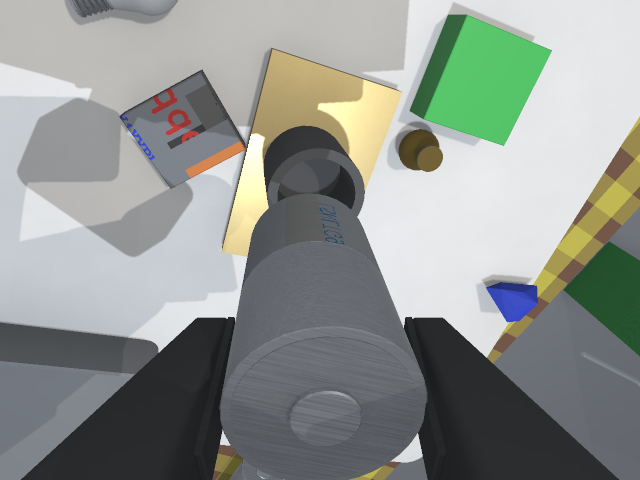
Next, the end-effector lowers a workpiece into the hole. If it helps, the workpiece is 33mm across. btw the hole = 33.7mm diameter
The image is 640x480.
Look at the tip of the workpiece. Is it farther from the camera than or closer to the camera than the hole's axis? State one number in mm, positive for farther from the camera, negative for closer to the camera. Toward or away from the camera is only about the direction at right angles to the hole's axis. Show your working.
Leading end at [308, 248], hole at [316, 196]
Gap along the axis ≈ 64.0 mm
Pushed straight in, it lands at [288, 174]
Its miss has a component of 30.1 px closer to the camera
Scale that way ≈ 2.24 px/mm
Offset = 30.1 / 2.24 = 13.4 mm
Answer: -13.4
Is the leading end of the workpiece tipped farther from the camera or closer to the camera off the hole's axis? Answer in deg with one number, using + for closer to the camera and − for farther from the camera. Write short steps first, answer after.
Leading end at [308, 248]
50 mm back along its center line: [320, 367]
If it were straight, that would be at [344, 376]
The difference has a component of 15.7 px closer to the camera
At about 4.03 px/mm, that's 15.7 / 4.03 = 3.9 mm
Its rear end leans asin(3.9 / 50) = 4° that way, so its leading end points farther from the camera
Answer: -4
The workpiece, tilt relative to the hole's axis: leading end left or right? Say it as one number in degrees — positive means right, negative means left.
4
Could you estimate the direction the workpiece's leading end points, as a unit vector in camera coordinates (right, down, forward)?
[-0.07, -0.41, 0.91]
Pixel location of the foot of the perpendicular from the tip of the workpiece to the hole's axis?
[348, 276]
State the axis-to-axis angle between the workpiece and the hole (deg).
6
